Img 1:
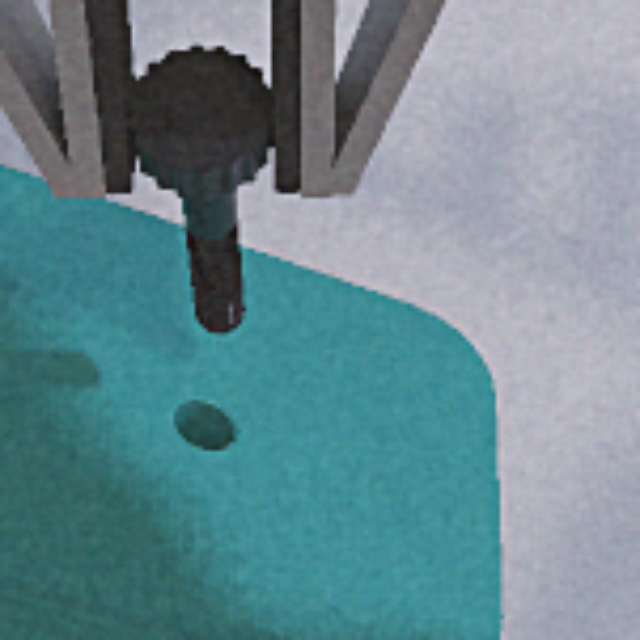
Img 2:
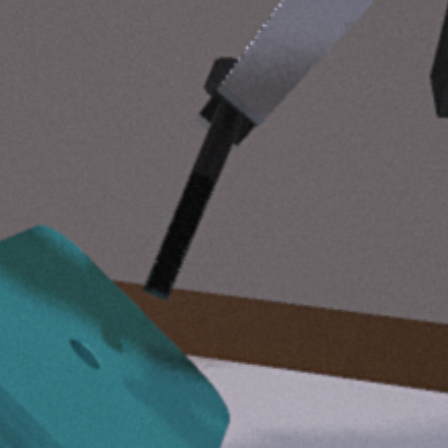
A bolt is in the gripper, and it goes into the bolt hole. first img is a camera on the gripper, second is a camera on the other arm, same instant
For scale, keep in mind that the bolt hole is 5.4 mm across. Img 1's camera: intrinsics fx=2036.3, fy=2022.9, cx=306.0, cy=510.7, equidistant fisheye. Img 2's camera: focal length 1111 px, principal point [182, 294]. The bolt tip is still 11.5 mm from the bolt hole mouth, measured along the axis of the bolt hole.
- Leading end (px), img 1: [220, 312]
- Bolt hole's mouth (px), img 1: [205, 423]
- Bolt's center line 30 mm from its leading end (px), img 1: [202, 129]
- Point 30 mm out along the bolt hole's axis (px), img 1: [354, 170]
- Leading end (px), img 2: [155, 294]
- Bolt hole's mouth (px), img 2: [86, 353]
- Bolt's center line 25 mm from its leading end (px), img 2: [225, 126]
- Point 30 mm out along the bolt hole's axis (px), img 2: [247, 195]
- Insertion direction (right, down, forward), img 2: [-0.70, 0.68, 0.23]
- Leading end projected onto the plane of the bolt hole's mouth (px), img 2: [96, 352]
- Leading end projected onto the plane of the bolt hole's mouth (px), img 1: [168, 404]
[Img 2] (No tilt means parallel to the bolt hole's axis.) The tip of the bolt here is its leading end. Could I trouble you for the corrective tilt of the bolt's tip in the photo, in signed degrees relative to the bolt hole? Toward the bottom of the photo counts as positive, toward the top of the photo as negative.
-23°
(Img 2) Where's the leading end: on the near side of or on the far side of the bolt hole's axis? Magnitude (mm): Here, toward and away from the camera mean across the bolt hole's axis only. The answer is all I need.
Far side, 3.3 mm
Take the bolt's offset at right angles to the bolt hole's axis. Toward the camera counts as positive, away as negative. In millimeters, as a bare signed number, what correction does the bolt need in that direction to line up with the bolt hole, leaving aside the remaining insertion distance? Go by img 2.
3.3
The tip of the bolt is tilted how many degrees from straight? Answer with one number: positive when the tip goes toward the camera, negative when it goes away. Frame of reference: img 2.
+22°
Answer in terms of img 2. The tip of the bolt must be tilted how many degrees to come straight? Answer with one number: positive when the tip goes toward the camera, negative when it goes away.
-22°
